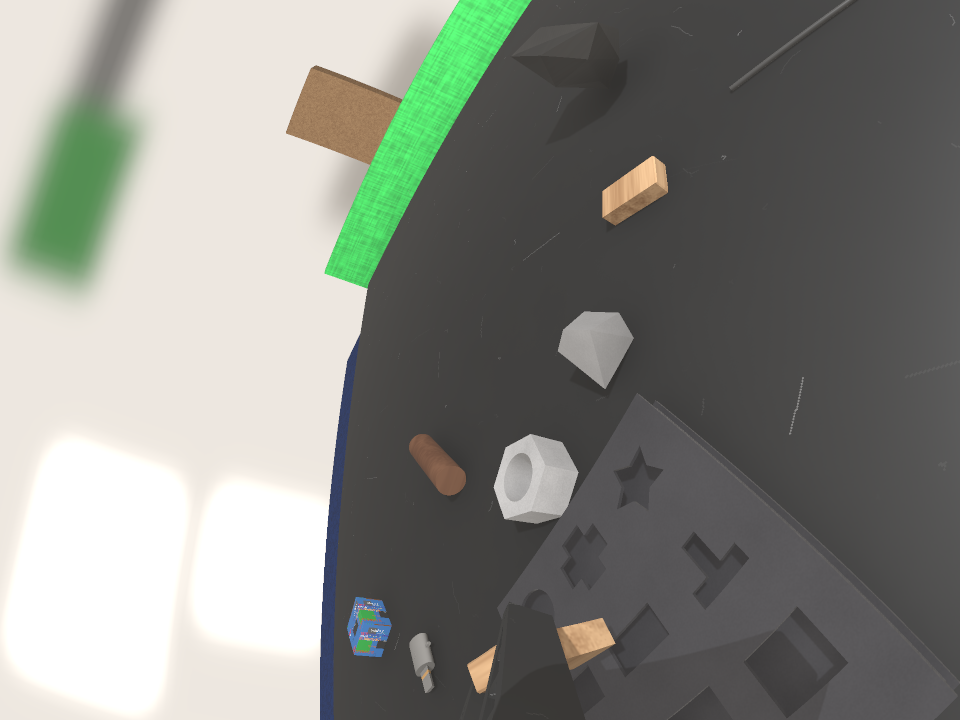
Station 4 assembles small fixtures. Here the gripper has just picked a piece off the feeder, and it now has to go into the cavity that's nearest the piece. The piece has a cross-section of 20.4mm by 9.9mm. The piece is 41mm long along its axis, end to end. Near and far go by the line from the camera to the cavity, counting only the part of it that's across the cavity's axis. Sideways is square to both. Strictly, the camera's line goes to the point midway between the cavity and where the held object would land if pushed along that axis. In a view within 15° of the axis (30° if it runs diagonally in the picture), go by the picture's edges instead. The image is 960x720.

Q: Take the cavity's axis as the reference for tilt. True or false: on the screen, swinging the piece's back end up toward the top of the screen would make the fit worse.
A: False
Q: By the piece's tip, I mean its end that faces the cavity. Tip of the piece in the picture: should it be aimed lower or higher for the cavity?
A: lower
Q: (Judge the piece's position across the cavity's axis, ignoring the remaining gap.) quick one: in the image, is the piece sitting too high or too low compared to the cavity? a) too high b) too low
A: a
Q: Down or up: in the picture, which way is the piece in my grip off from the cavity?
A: up
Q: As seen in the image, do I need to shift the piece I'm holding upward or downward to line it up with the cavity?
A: downward
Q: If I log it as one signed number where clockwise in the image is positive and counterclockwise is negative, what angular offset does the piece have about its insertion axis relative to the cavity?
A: 12°
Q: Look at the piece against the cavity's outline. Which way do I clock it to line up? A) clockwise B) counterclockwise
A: B
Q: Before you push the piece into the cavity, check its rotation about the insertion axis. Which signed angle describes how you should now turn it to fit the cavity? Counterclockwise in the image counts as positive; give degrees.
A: +12°
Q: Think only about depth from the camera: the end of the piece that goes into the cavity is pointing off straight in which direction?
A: Away from the camera
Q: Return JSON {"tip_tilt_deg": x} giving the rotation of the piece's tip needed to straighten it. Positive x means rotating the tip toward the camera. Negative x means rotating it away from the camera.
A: {"tip_tilt_deg": 6}
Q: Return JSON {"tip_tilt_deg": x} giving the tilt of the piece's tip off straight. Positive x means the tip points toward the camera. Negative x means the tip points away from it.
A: {"tip_tilt_deg": -6}
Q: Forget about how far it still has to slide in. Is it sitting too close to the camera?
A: No
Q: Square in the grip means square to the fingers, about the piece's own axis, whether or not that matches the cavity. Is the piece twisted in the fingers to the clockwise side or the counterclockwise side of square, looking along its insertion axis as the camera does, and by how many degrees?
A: the clockwise side, 27 degrees
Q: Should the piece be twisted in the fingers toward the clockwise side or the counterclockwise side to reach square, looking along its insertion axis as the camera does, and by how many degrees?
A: the counterclockwise side, 27 degrees
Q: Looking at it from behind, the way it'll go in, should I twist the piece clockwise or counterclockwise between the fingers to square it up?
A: counterclockwise
